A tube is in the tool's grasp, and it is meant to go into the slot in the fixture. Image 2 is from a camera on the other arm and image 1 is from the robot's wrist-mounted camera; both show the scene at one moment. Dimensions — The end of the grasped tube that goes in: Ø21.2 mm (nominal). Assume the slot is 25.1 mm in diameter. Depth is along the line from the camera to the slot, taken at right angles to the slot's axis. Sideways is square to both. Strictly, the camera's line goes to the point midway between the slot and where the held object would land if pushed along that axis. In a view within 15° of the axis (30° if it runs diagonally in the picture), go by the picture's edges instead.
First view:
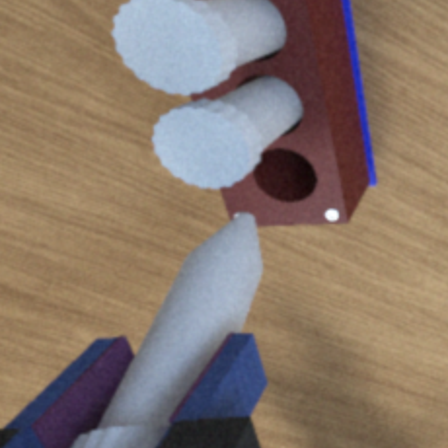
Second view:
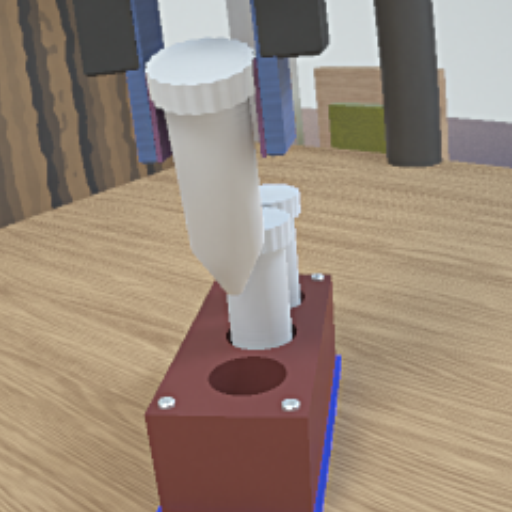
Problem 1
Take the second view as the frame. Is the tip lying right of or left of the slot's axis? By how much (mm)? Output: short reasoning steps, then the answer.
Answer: Tip at (234, 289), slot at (247, 375)
Gap along the axis ≈ 30.0 mm
Pushed straight in, it lands at (243, 377)
Its miss has a component of 3.8 px left
Scale that way ≈ 3.17 px/mm
Offset = 3.8 / 3.17 = 1.2 mm
Answer: left, 1.2 mm

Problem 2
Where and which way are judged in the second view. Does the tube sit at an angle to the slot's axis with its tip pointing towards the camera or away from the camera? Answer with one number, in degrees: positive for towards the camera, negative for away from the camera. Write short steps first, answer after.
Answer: If it were straight, the tube would be seen about 67° from end-on
It's seen about 47° from end-on
Its back end leans 67 - 47 = 20° towards the camera, so its tip points away from the camera
Answer: -20

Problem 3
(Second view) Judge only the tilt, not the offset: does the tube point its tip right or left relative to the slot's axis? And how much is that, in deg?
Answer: right, 1°
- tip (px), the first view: (246, 217)
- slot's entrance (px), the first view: (285, 176)
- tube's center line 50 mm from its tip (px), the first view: (181, 366)
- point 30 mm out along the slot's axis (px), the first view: (248, 214)
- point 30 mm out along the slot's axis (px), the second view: (238, 287)
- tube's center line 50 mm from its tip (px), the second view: (213, 147)
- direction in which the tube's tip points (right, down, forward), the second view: [0.16, 0.73, 0.66]
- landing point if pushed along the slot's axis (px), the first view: (283, 178)

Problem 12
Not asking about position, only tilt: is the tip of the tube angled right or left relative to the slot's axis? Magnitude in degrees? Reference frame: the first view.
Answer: left, 16°

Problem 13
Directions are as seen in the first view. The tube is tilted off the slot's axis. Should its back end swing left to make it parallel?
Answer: yes
